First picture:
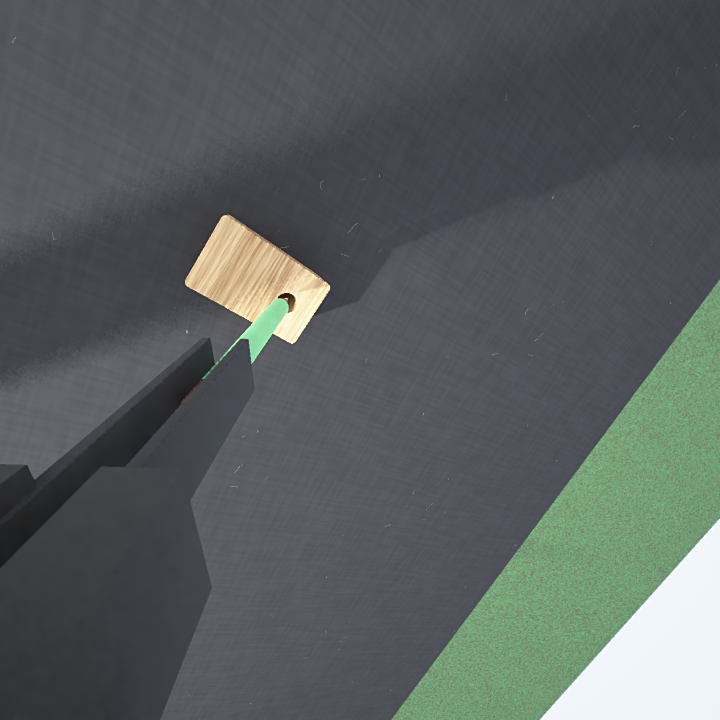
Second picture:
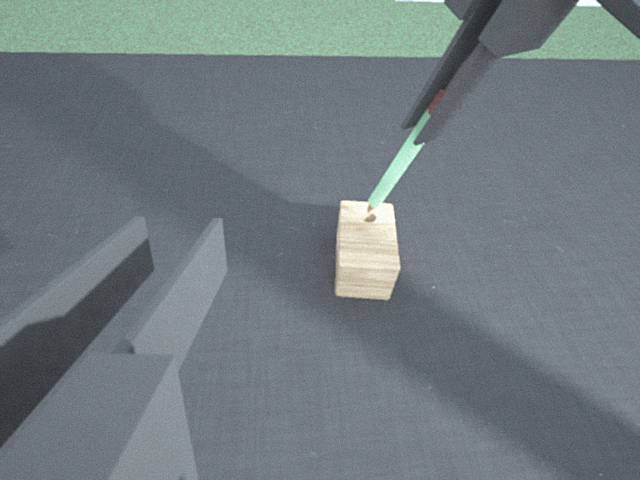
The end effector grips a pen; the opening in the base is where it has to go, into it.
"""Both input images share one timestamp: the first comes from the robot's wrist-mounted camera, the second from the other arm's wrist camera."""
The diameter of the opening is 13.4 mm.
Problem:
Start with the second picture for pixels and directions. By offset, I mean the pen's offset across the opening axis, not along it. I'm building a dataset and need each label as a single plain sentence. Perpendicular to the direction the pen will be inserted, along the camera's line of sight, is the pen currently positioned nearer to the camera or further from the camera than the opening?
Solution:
It is positioned nearer to the camera.

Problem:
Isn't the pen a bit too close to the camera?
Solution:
Yes

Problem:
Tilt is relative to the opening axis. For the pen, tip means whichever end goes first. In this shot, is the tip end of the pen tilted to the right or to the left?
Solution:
It's tilted to the left.

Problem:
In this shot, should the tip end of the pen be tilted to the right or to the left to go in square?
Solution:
It should be tilted to the right.

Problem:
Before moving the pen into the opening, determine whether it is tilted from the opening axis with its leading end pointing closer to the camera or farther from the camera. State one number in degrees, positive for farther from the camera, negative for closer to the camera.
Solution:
12
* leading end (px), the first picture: (286, 298)
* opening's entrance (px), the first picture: (286, 303)
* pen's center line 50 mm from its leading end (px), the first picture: (266, 324)
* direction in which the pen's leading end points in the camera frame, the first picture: [0.01, -0.42, 0.91]
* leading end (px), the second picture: (366, 213)
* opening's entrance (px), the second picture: (369, 216)
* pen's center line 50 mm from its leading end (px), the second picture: (389, 179)
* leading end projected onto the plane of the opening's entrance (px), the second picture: (365, 219)
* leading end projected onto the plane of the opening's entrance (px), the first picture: (285, 296)
